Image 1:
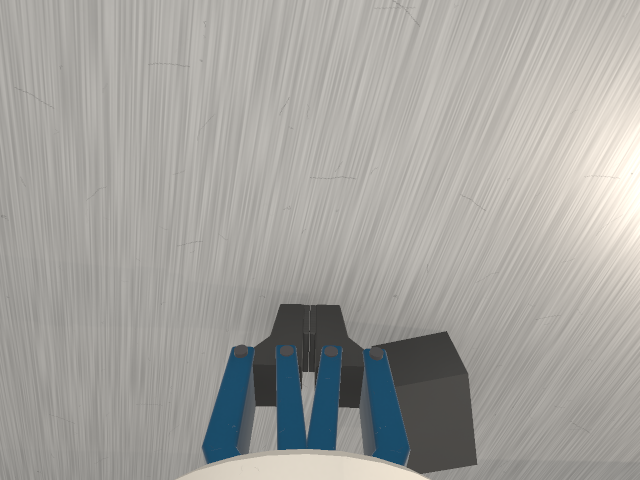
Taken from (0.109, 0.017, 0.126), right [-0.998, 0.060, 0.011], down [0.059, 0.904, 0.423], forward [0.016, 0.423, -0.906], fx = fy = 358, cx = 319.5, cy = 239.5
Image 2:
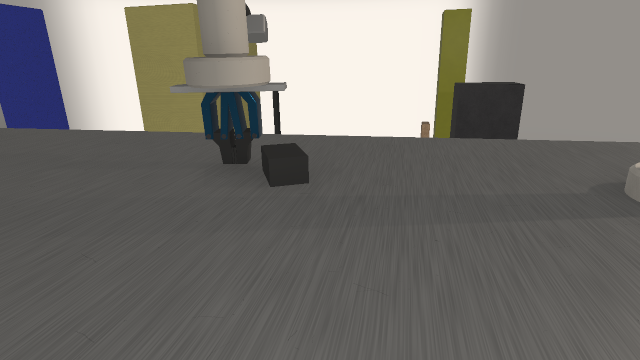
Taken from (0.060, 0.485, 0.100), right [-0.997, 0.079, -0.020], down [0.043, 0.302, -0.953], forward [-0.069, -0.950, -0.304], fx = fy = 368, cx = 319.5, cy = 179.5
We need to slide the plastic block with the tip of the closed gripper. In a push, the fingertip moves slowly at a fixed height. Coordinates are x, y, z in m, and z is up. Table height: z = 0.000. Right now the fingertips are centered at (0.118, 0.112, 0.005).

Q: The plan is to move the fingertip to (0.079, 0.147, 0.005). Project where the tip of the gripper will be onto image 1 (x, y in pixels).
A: (401, 380)

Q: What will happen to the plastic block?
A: It slides, and turns clockwise by about 20° (seen from above).

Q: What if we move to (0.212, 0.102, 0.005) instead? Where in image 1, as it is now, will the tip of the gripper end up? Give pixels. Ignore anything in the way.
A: (79, 317)

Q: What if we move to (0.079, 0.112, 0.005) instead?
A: (404, 318)
